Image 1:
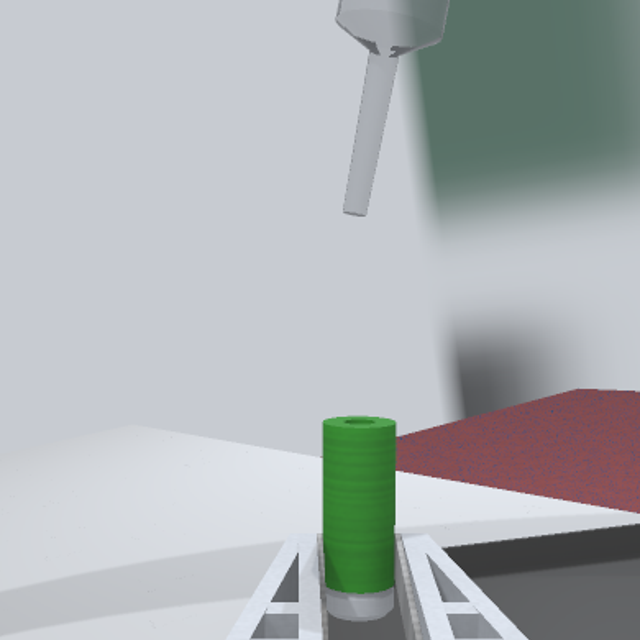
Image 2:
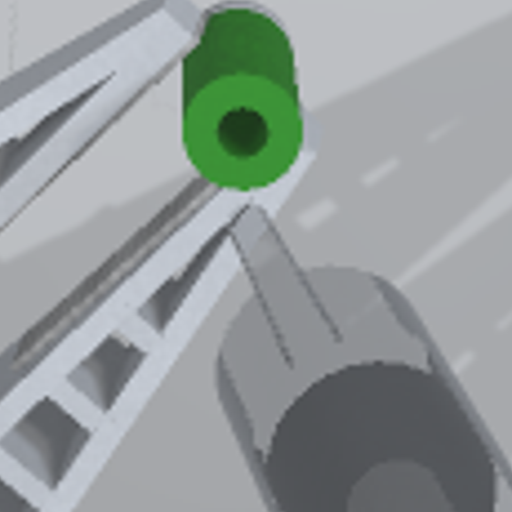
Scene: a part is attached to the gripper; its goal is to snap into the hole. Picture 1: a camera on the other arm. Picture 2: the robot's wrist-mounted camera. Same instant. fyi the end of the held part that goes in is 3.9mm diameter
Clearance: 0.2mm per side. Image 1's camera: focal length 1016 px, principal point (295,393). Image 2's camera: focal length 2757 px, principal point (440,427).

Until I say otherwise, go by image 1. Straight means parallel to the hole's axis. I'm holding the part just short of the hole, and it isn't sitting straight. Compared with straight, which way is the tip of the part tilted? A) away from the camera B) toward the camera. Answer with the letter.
B

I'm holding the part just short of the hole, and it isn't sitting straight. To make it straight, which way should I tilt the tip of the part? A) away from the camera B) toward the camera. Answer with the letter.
A

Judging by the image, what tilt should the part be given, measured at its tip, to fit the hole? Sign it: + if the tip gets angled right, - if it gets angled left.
10°

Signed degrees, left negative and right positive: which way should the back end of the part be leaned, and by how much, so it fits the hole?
-10°

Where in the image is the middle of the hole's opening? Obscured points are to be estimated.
(359,421)

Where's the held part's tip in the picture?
(354,214)

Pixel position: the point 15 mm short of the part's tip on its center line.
(375,98)

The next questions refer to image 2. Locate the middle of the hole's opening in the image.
(242,132)

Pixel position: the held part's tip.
(248,224)

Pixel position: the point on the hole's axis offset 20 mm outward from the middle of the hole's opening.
(247,209)

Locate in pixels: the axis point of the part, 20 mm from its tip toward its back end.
(308,340)

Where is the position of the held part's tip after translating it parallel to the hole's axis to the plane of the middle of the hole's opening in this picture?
(242,118)

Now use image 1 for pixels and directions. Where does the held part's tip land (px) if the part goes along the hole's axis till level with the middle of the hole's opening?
(352,420)

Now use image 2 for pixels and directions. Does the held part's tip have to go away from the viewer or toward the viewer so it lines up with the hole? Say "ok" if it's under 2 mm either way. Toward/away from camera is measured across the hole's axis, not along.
ok

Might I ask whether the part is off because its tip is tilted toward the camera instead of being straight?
Yes

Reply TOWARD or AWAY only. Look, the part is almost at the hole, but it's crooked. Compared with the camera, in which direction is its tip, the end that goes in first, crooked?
TOWARD
